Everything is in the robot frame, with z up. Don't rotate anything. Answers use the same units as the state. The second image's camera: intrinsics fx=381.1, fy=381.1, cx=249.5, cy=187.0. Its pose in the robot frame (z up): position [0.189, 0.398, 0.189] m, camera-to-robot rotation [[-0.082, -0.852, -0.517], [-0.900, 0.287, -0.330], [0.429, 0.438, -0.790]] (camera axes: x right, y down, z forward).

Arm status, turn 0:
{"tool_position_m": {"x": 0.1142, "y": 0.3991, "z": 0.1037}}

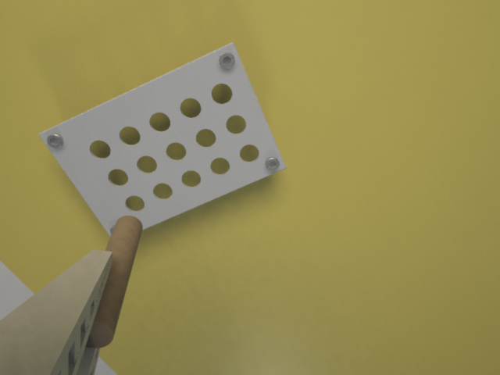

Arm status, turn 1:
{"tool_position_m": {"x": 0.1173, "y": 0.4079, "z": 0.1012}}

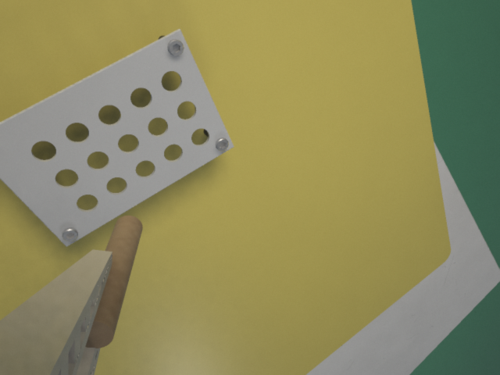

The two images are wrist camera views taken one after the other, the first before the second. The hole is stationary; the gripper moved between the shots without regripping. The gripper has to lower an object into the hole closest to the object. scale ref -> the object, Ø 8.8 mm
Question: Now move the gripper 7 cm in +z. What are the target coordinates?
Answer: {"x": 0.1173, "y": 0.4079, "z": 0.1712}
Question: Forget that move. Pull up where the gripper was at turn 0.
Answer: {"x": 0.1142, "y": 0.3991, "z": 0.1037}
